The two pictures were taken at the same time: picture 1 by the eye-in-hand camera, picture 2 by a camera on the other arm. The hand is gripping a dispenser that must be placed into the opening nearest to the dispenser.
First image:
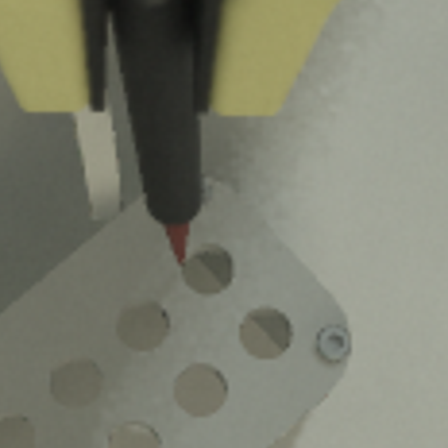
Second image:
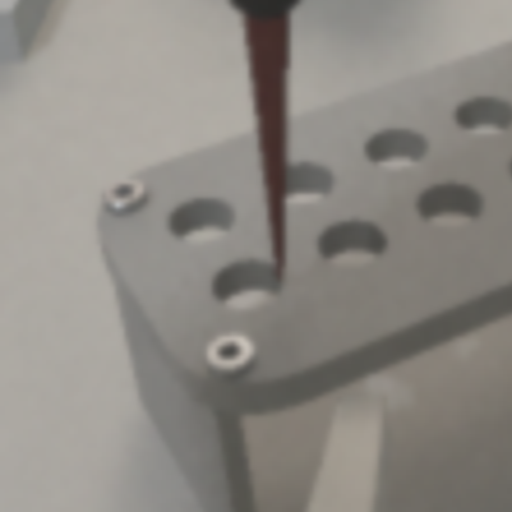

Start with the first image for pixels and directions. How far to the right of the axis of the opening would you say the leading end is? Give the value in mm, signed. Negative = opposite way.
-4.4
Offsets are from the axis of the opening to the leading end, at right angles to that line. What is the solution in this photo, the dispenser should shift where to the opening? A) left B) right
B
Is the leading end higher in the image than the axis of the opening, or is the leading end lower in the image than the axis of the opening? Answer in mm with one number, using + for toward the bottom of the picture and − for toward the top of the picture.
-0.6
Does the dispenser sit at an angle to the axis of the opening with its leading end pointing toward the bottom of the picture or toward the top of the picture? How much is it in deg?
Up, 2°
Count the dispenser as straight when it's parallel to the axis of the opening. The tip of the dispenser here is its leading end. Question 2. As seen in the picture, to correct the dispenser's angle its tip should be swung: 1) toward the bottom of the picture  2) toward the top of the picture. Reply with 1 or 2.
1
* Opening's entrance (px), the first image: (207, 269)
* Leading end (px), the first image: (180, 262)
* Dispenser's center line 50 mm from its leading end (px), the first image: (171, 173)
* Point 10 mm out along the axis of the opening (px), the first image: (210, 253)
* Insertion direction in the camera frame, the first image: [0.06, 0.16, 0.98]
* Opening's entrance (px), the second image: (247, 283)
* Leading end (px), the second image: (280, 277)
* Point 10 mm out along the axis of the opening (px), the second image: (238, 219)
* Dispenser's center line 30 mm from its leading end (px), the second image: (268, 64)
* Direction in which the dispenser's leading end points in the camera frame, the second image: [-0.01, 0.80, 0.60]
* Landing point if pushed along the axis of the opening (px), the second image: (281, 290)
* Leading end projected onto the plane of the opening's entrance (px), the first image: (180, 265)
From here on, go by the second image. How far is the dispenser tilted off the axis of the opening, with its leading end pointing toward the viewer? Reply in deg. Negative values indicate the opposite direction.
1
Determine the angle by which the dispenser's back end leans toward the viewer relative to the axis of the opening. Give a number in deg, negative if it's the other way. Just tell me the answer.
-1
